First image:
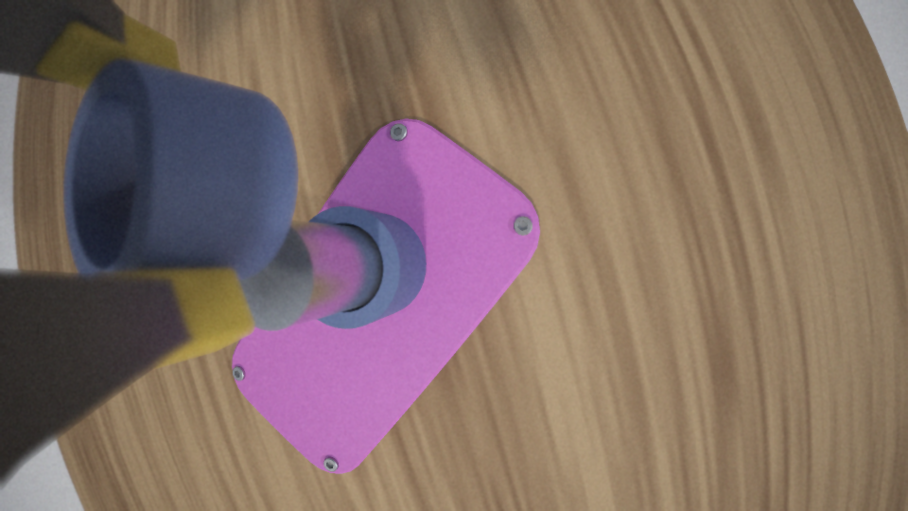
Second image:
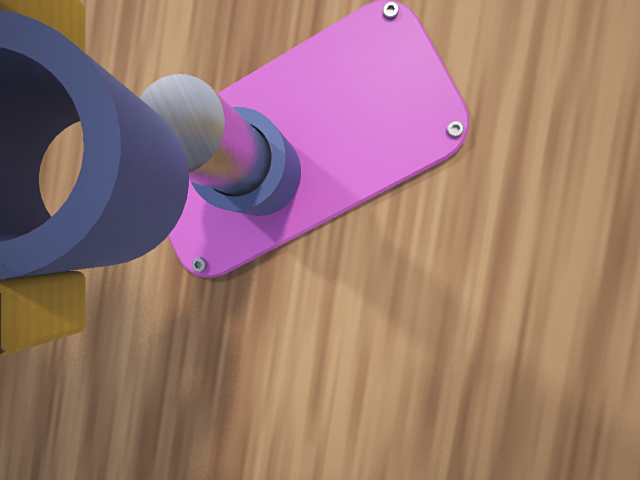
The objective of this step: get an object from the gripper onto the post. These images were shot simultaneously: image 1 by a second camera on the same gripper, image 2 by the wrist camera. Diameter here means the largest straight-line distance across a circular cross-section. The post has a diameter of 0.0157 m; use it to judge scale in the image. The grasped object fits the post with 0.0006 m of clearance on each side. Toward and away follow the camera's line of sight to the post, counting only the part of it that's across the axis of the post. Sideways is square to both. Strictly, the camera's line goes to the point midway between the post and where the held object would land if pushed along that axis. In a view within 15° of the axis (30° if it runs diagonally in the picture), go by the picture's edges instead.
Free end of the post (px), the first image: (266, 274)
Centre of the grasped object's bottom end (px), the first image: (230, 184)
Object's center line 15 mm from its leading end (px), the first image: (122, 180)
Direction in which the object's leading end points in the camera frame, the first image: [0.36, -0.09, 0.93]
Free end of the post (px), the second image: (176, 124)
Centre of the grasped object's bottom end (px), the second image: (102, 179)
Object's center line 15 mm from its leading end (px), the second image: (10, 152)
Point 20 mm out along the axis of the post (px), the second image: (71, 61)
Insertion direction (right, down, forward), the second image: [0.14, 0.00, 0.99]
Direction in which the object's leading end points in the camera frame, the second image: [-0.03, 0.00, 1.00]
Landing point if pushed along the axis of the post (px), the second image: (144, 188)
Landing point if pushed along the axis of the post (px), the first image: (271, 192)

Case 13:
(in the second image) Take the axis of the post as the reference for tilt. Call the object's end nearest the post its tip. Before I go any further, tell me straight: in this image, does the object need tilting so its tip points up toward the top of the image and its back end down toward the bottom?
Yes

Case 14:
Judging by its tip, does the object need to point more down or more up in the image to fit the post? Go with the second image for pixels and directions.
up

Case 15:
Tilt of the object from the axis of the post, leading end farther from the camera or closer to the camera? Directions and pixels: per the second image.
Farther

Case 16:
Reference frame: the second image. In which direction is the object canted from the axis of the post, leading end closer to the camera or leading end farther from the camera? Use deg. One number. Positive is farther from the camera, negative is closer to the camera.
9

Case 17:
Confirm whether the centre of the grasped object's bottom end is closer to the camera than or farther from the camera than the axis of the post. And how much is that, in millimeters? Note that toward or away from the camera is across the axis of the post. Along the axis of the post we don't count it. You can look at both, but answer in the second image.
Farther, 1.5 mm

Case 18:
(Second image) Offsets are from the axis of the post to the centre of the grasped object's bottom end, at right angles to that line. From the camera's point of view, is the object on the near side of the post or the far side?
The far side.
